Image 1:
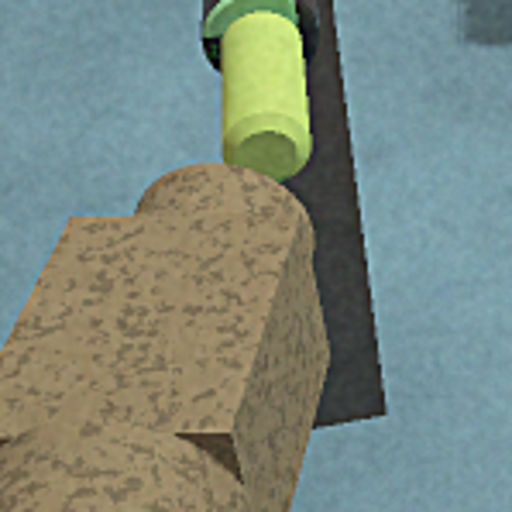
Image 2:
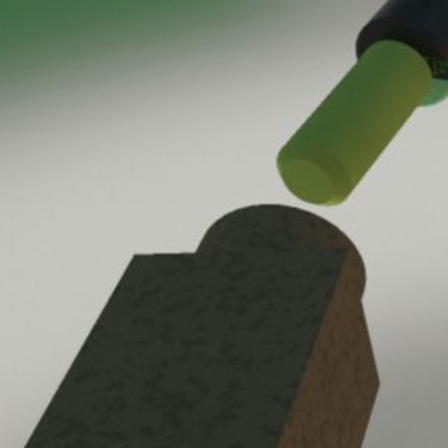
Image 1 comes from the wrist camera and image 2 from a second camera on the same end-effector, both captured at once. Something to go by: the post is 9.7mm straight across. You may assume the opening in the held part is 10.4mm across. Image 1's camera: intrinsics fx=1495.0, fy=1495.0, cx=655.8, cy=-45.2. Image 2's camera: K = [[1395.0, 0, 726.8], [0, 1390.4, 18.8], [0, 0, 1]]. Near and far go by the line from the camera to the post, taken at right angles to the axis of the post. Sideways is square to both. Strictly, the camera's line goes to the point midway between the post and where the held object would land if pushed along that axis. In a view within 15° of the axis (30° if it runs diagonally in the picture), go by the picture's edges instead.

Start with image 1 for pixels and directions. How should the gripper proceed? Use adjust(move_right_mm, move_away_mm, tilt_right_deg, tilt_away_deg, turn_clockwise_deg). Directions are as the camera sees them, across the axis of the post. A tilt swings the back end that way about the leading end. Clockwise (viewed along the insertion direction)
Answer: adjust(4.4, 0.3, 14, -4, 0)
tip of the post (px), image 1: [266, 156]
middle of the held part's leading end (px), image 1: [226, 231]
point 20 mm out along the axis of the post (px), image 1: [272, 272]
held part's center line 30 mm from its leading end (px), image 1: [136, 467]
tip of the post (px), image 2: [307, 181]
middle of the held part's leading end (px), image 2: [283, 267]
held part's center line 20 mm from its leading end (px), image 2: [225, 404]
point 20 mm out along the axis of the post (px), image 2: [212, 297]
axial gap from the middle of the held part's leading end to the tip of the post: 13 mm
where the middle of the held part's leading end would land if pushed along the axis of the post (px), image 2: [341, 192]
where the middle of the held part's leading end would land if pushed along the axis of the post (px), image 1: [225, 156]
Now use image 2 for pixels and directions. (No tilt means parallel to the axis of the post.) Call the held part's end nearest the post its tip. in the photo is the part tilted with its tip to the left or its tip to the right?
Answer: left
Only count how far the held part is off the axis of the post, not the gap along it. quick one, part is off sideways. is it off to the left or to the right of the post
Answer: to the right
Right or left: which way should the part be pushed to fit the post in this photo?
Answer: It should be pushed to the left.
